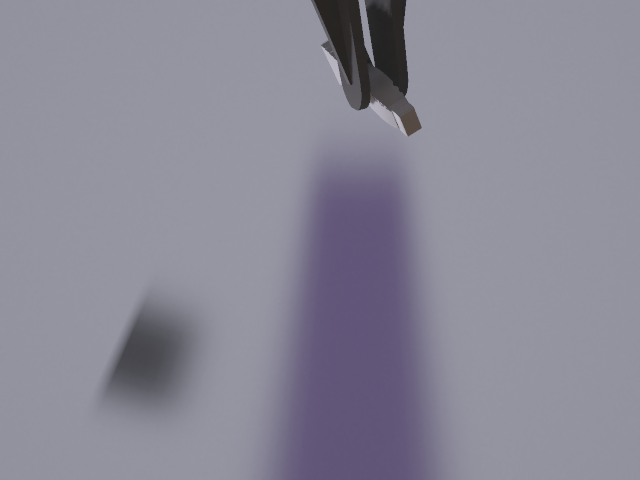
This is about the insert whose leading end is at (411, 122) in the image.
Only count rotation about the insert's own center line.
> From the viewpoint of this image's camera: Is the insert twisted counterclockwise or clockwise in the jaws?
counterclockwise
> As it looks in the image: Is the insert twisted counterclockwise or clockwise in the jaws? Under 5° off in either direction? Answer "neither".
counterclockwise
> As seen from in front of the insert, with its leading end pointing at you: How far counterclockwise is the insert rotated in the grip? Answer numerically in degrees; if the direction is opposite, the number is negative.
+19
